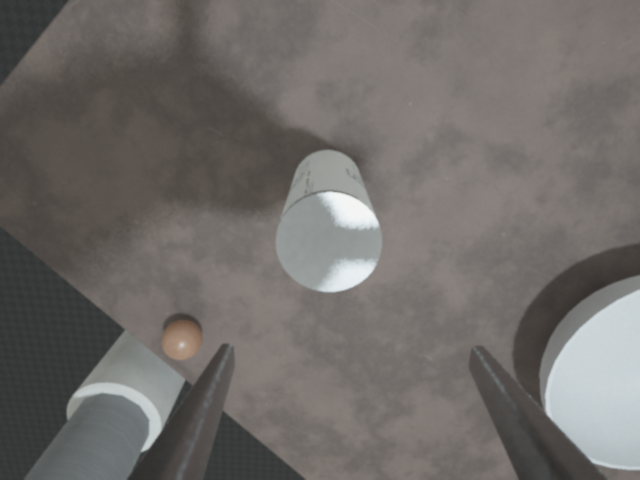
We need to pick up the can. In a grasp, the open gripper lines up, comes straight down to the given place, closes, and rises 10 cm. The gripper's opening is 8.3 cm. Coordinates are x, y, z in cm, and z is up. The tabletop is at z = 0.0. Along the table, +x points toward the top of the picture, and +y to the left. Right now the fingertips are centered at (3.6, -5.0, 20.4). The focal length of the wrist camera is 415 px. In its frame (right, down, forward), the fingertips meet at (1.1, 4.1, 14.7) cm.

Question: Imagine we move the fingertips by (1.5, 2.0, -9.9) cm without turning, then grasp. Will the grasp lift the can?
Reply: Yes.

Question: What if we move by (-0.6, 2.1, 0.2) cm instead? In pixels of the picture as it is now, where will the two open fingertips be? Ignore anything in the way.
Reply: (175, 372) and (410, 374)

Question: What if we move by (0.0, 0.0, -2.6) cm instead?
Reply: (247, 315) and (448, 317)

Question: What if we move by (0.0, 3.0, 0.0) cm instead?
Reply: (149, 354) and (384, 356)

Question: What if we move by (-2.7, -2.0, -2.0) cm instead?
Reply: (296, 379) and (493, 380)
